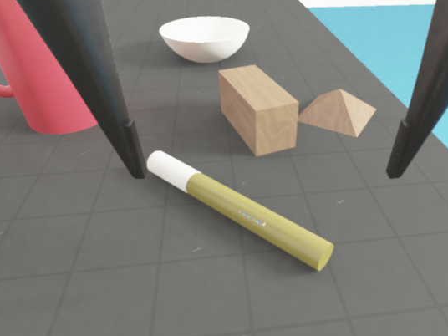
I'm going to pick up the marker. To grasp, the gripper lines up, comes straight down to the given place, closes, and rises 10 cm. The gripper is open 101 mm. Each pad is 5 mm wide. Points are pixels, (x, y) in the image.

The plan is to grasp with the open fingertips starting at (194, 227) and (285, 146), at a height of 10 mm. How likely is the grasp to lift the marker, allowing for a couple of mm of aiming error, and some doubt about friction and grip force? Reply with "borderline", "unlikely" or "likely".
borderline
